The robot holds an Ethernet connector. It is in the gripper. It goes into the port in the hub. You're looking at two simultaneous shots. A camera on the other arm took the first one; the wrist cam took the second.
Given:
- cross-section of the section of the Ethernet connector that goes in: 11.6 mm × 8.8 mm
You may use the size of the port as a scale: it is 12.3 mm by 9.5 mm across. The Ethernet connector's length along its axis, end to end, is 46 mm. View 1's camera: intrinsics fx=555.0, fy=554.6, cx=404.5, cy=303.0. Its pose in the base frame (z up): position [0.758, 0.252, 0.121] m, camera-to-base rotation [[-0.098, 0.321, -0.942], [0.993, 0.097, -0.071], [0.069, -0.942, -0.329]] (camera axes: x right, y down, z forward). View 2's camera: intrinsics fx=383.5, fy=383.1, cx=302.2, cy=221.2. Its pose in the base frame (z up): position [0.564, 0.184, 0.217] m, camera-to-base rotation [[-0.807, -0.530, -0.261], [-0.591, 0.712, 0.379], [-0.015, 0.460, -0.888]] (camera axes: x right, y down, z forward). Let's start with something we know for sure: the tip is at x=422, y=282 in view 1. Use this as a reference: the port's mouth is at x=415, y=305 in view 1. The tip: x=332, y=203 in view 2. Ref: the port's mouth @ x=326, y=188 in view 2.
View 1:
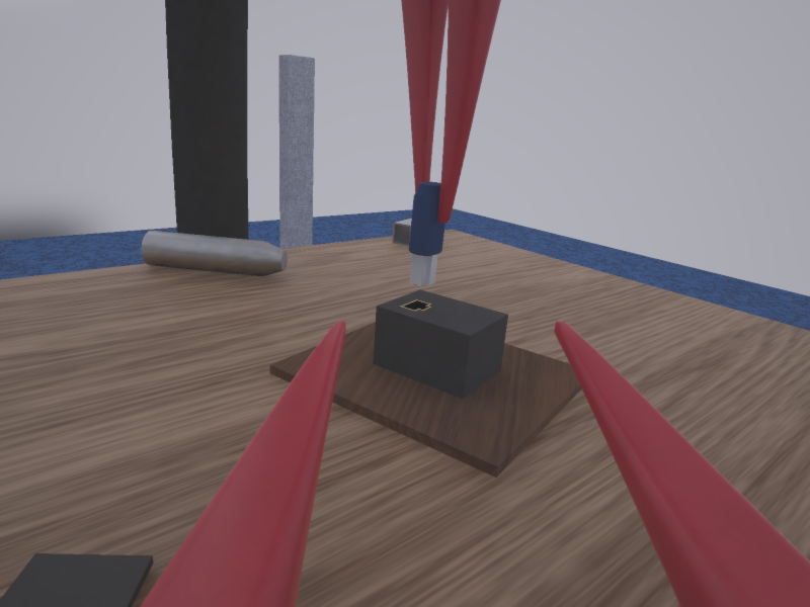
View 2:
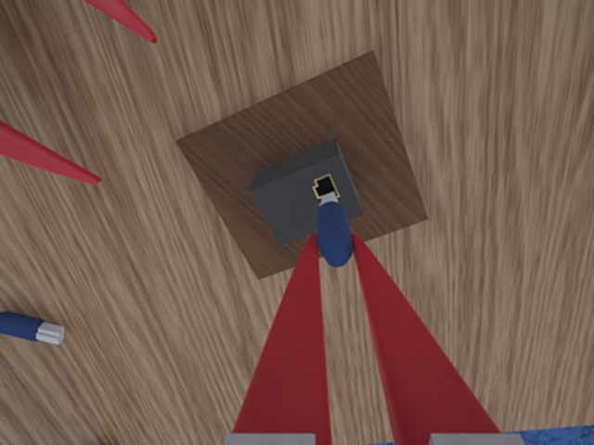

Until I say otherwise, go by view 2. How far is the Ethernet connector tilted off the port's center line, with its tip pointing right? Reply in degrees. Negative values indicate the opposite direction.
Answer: 1
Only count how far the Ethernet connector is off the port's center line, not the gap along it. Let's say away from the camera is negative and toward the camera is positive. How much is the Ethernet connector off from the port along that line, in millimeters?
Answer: -4.2 mm
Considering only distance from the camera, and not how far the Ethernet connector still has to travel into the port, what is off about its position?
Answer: It is too far from the camera
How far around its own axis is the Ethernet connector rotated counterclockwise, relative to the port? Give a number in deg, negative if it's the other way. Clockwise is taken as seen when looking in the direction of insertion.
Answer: 0
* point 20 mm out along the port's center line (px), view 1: x=419, y=264
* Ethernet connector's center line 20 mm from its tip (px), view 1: x=426, y=241
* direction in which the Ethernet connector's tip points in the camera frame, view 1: [-0.09, 0.94, 0.34]
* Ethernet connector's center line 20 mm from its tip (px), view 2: x=333, y=222
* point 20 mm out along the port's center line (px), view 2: x=328, y=204
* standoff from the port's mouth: 10.3 mm
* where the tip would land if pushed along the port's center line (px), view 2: x=331, y=195
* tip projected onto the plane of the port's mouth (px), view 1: x=420, y=302
